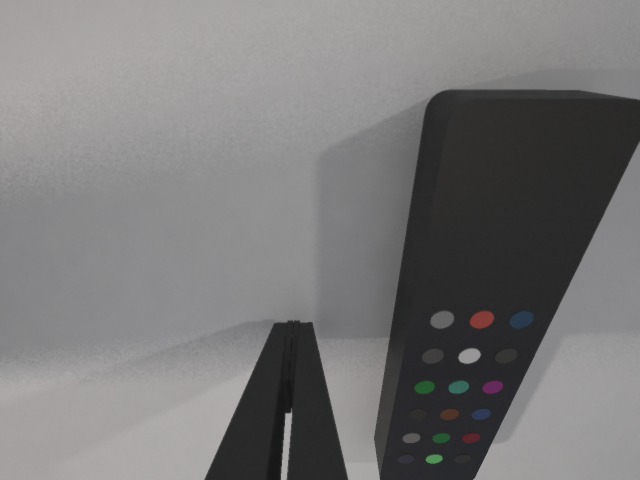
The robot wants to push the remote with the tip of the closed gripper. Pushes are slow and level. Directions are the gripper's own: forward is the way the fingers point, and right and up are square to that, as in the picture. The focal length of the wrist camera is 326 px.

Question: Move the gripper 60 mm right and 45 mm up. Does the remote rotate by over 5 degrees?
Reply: Yes

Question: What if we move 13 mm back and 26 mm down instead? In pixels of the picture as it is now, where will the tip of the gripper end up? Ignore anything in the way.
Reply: [296, 414]
